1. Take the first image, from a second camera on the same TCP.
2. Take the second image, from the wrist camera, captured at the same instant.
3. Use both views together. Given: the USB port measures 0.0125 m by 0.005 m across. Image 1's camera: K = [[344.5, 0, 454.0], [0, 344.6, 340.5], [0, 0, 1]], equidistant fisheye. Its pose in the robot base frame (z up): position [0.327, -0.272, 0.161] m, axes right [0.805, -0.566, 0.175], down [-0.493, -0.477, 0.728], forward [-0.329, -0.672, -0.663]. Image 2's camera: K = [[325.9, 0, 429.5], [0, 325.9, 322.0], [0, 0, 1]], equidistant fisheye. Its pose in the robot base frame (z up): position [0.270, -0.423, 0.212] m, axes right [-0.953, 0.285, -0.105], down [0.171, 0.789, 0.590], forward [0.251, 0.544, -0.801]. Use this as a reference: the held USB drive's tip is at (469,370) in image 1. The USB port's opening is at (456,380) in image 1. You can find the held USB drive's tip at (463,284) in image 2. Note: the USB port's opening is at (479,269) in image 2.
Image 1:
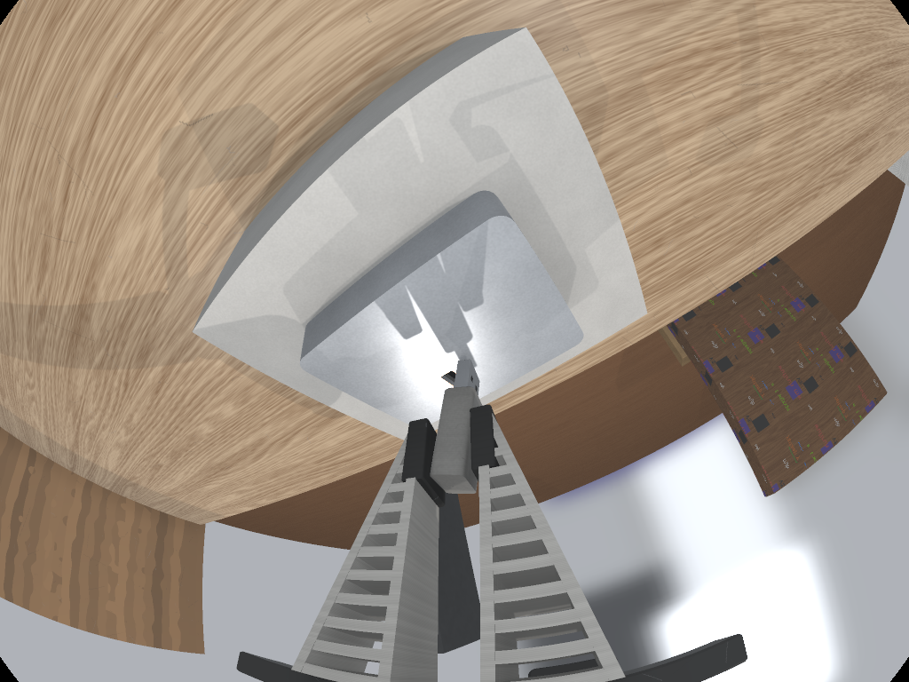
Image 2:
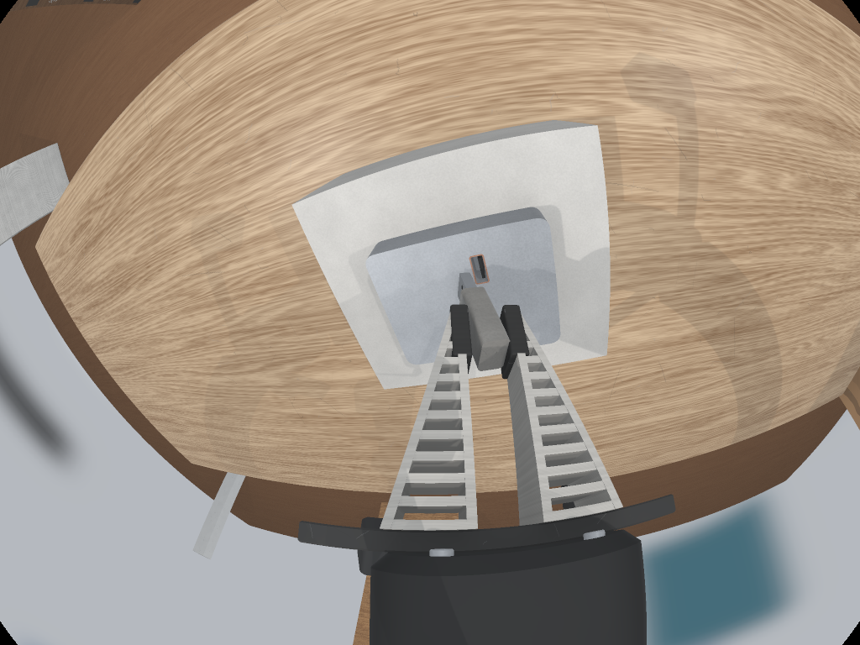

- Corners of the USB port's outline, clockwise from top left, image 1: (440,376), (451,370), (471,384), (460,390)
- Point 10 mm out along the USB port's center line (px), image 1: (461,404)
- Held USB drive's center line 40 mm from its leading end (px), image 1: (454,483)
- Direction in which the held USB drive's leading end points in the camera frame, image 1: [0.13, -0.72, 0.68]
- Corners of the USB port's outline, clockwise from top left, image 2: (470,257), (482,255), (488,281), (476,283)
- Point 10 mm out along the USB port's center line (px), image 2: (480,281)
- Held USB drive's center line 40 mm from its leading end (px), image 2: (493,354)
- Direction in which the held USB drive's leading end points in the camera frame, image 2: [-0.18, -0.67, 0.72]
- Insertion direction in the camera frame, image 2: [0.11, -0.59, 0.80]
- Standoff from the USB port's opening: 2.2 mm
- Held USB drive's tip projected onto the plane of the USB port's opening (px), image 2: (463,281)
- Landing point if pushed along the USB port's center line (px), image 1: (467,365)
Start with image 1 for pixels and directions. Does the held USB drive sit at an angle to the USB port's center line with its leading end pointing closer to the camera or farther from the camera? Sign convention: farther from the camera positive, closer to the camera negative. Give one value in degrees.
+4.0
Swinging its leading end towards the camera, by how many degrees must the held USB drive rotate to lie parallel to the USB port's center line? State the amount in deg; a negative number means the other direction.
+4.0
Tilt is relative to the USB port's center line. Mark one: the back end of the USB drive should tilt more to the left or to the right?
right
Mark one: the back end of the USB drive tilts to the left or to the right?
left
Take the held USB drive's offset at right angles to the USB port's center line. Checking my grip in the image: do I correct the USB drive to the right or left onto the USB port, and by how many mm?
Left, 5.2 mm
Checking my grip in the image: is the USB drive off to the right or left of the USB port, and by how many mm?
Right, 5.2 mm
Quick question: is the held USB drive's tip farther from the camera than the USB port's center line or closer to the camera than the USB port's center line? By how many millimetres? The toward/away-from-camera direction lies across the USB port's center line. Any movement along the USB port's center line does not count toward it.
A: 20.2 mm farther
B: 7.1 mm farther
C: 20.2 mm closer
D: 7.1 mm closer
D
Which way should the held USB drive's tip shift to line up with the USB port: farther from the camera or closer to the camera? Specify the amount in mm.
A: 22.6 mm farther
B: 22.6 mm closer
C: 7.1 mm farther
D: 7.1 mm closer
C
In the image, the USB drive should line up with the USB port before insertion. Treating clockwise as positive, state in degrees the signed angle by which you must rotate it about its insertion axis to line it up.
-17.5°
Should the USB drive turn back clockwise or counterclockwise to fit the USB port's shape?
counterclockwise
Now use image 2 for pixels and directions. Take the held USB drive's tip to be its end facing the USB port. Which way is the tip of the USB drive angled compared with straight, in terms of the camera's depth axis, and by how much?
Toward the camera, 7.9°
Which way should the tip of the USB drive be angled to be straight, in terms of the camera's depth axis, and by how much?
Away from the camera, 7.9°
